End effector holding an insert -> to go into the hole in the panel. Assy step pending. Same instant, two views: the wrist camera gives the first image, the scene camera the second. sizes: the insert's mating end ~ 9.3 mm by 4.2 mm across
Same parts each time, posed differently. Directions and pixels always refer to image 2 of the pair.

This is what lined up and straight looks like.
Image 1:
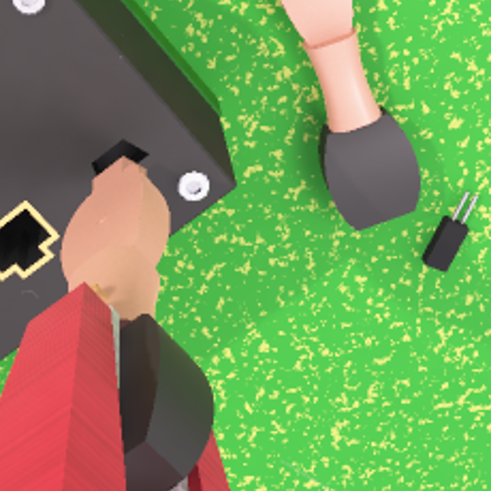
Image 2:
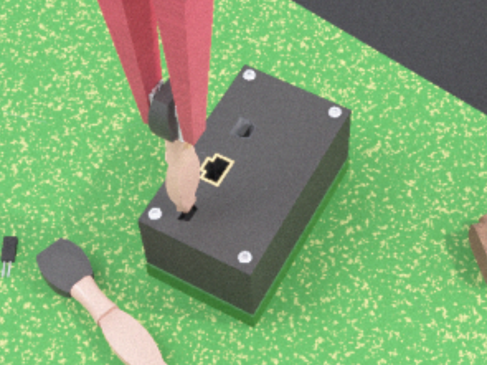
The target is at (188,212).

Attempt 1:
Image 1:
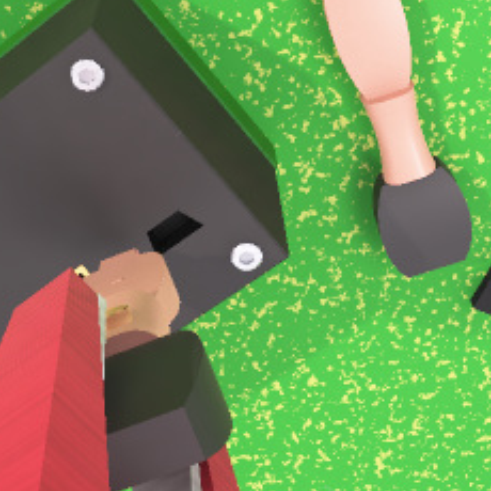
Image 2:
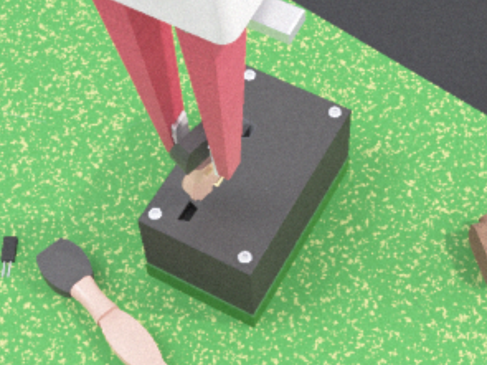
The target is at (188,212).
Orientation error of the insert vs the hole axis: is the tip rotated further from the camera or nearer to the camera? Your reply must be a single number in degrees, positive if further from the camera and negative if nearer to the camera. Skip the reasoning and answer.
17
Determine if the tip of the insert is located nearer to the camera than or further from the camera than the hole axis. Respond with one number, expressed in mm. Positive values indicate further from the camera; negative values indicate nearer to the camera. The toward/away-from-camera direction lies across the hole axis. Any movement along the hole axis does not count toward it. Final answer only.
4.8
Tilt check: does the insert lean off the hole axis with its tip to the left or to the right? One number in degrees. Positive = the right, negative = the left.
0
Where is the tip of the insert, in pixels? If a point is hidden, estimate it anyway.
(203,191)
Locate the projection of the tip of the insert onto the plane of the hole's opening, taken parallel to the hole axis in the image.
(204,200)

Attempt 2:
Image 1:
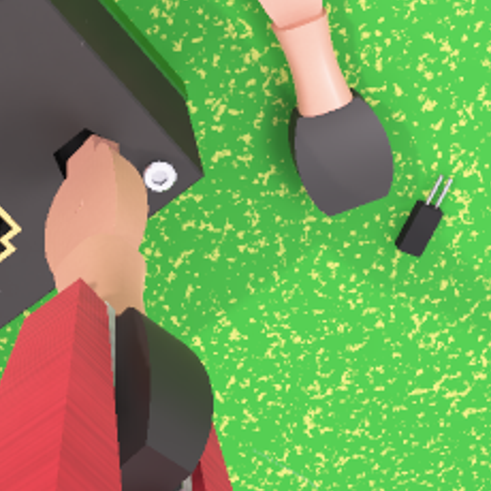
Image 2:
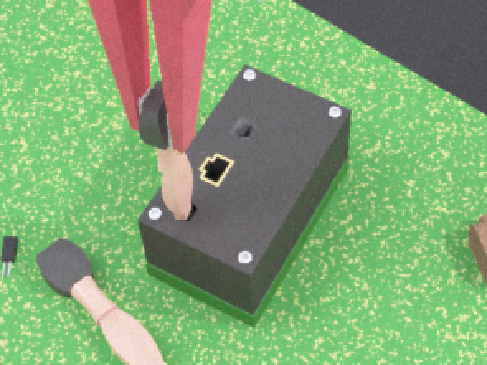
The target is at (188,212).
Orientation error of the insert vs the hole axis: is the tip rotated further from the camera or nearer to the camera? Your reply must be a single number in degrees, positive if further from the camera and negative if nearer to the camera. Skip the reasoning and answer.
-1
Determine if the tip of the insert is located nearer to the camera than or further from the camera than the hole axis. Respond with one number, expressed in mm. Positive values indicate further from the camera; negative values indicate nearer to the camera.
-0.2
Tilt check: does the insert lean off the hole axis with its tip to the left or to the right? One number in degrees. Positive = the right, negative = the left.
2
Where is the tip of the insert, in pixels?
(184,212)
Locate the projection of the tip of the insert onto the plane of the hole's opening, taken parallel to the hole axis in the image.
(184,213)
